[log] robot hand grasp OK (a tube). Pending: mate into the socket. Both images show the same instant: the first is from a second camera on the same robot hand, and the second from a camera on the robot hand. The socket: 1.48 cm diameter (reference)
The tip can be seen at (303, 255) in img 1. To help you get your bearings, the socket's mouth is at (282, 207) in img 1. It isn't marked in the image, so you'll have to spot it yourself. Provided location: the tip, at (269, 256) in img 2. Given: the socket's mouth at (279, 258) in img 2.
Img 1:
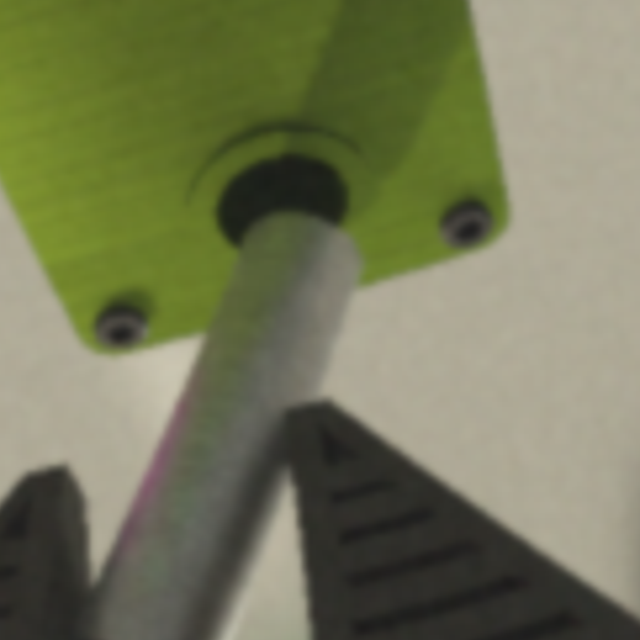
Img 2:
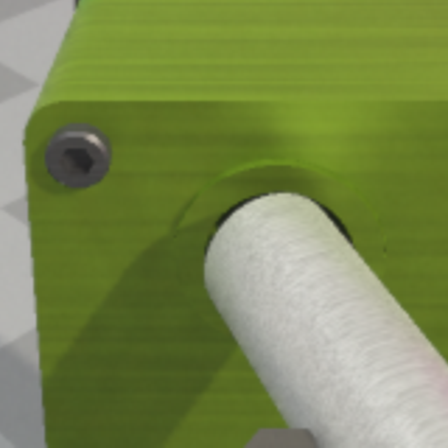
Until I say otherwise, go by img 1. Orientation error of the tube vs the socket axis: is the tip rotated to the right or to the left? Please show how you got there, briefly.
Tip at (303, 255)
30 mm back along its center line: (214, 488)
If it were straight, that would be at (354, 472)
The difference has a component of 142.3 px to the left
At about 11.13 px/mm, that's 142.3 / 11.13 = 12.8 mm
Its tail end leans asin(12.8 / 30) = 25° that way, so its tip points to the right
Answer: right
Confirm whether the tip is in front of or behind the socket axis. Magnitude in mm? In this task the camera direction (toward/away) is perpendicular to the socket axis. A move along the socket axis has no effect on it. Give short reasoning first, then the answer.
Img 1: tip at (303, 255), socket at (282, 207)
Img 2: tip at (269, 256), socket at (279, 258)
Let g be the gap along the axis, d the offset away from img 1's camera, and s the offset to the right in img 1
s ≈ 0.9 mm
In img 1 it looks 5.5 mm out along the axis: 0.65 g + 0.76 d = 5.5
In img 2 it looks -0.1 mm out along the axis: 0.58 g - 0.81 d + 0.01 s = -0.1
Solving: g = 4.5 mm, d = 3.4 mm
Answer: behind, 3.4 mm
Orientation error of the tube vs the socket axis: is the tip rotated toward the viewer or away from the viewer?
toward
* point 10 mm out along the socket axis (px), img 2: (274, 326)
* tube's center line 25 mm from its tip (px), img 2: (391, 430)
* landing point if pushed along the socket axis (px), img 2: (271, 228)
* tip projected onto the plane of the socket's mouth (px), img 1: (296, 228)
